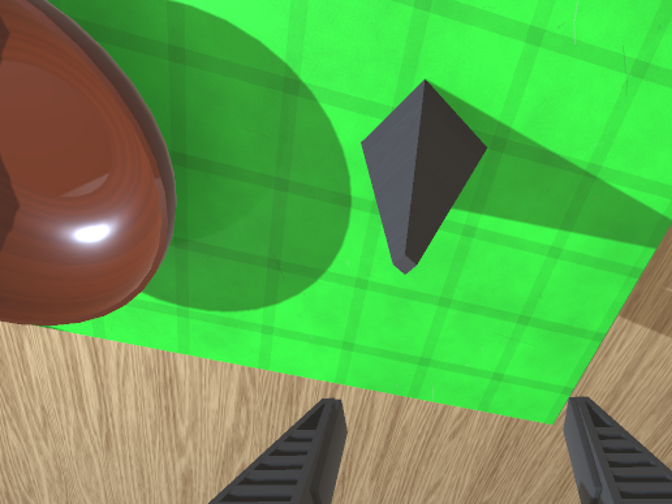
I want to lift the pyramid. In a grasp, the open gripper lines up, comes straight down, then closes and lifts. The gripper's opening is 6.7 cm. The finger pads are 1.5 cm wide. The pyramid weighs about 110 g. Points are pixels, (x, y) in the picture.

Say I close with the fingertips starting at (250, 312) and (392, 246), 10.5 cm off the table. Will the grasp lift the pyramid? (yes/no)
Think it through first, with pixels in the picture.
Way in: a finger hits the pyramid at (392, 263).
Answer: no
